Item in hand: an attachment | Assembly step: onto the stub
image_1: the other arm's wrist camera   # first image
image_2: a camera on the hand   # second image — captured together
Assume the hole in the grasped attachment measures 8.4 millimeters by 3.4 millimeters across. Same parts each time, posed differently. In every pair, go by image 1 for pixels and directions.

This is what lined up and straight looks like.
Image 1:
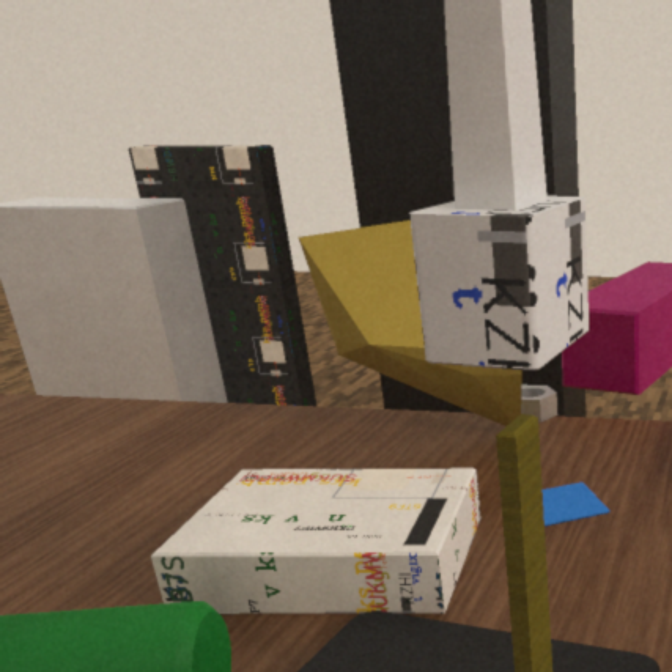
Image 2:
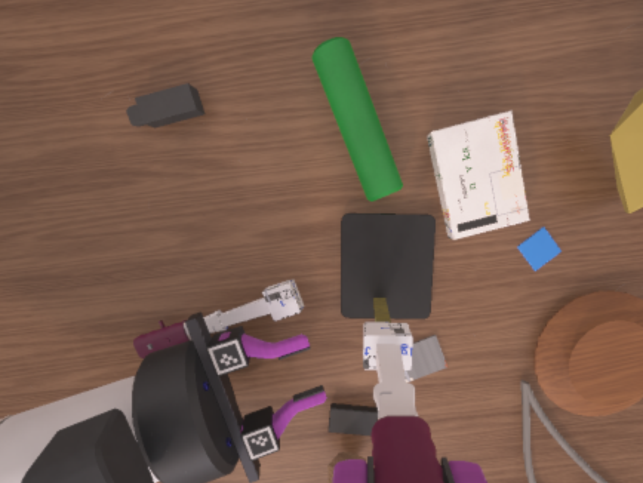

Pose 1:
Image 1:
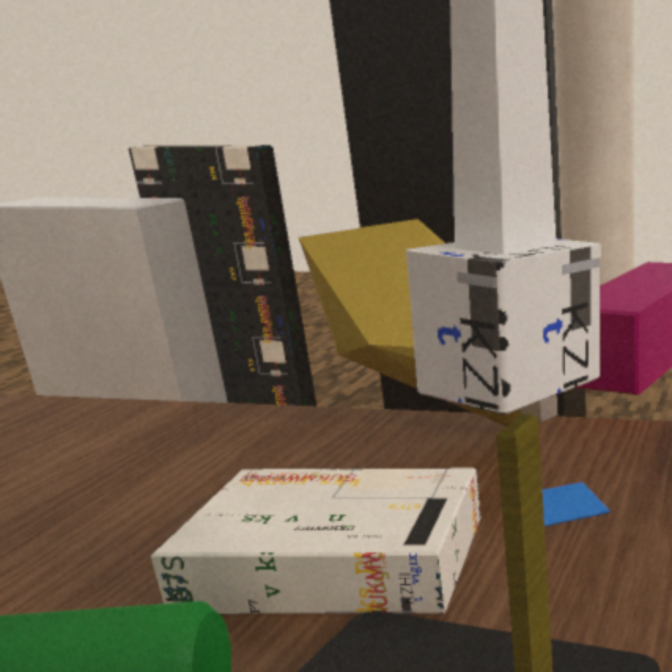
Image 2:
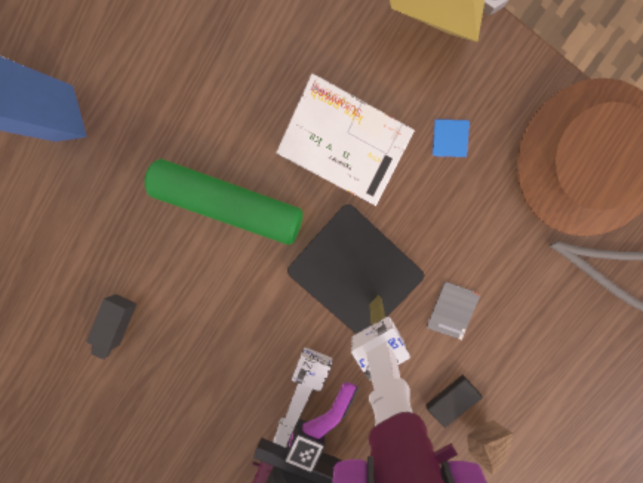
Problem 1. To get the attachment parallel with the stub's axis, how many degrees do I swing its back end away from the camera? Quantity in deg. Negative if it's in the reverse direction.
-1
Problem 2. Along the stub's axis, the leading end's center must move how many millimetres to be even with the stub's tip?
5.8 mm

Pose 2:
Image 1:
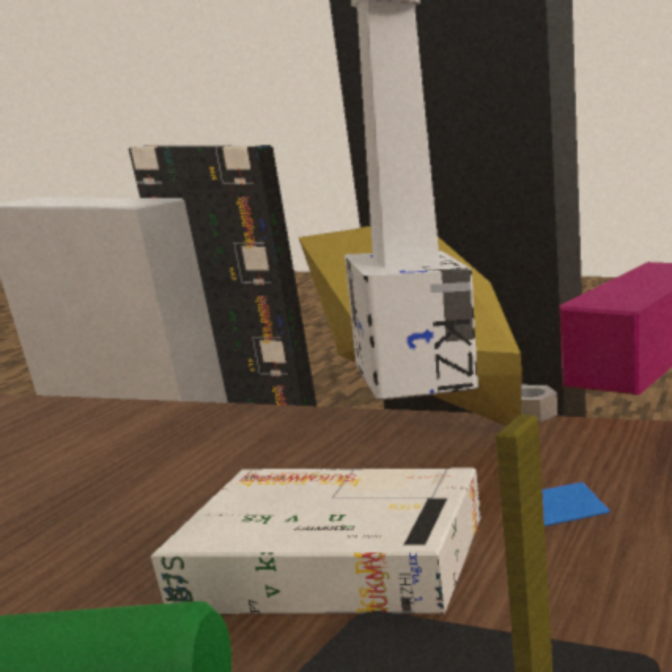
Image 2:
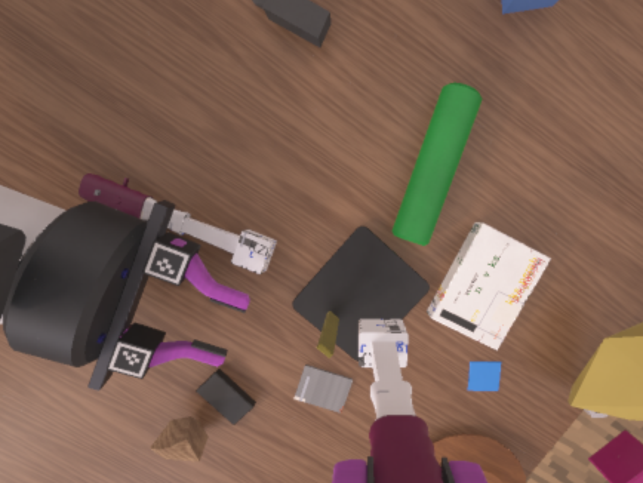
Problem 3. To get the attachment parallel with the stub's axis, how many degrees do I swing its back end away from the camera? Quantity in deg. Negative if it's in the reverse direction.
-1
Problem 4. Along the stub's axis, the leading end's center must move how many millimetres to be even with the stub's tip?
0.5 mm

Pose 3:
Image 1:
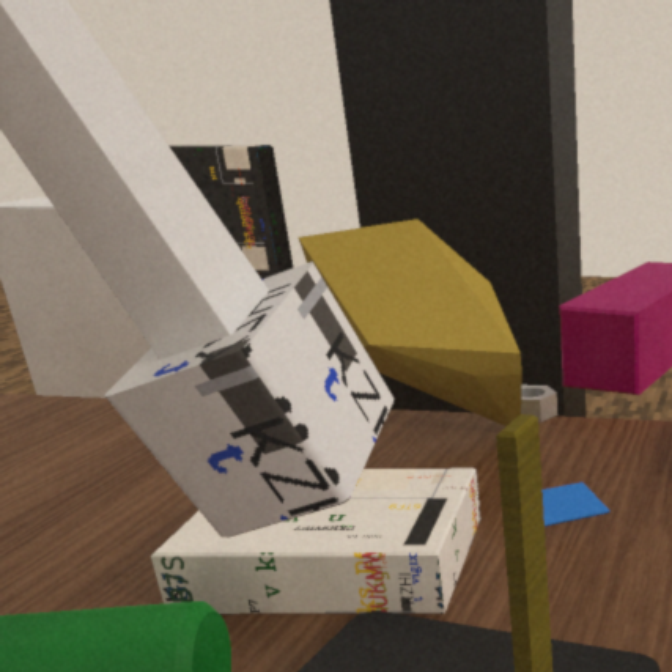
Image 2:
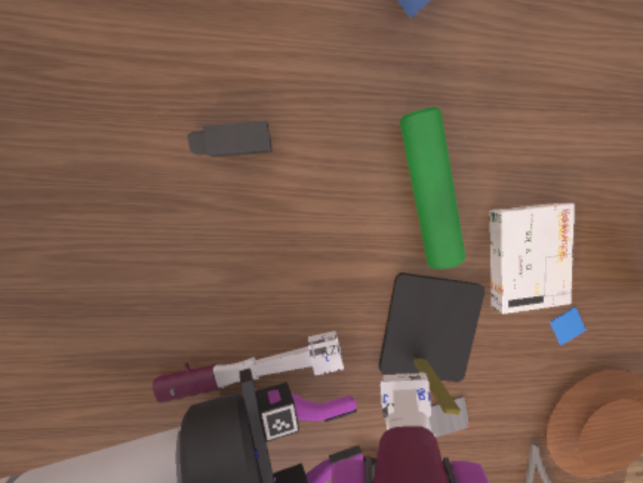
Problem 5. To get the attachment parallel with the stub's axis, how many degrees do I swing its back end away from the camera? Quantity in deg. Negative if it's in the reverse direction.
6
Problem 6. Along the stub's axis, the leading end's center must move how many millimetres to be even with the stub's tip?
4.2 mm

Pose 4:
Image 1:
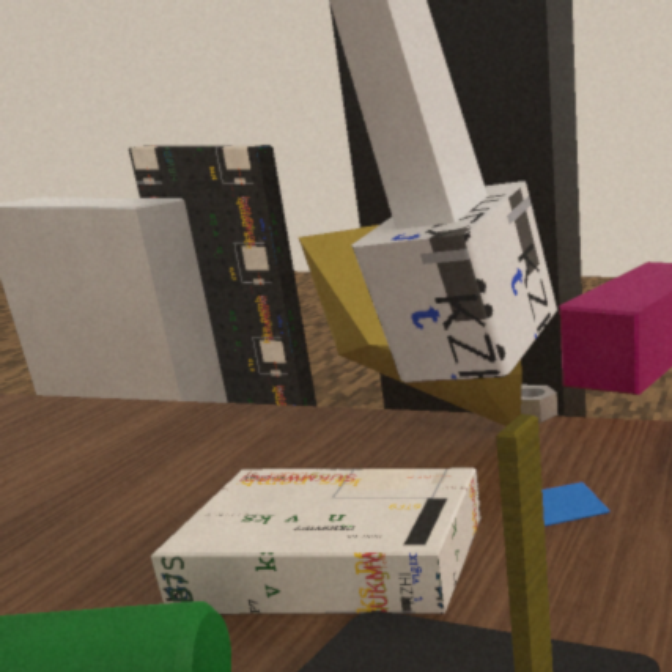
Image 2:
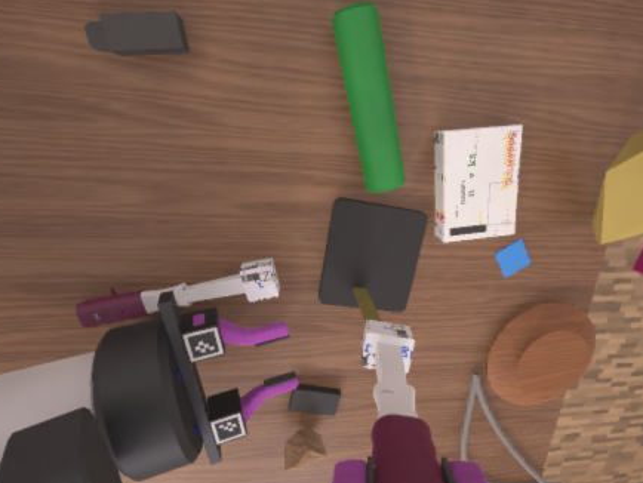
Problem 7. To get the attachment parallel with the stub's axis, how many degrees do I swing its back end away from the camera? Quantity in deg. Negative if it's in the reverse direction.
7
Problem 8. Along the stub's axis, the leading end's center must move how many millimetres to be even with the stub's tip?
10.4 mm
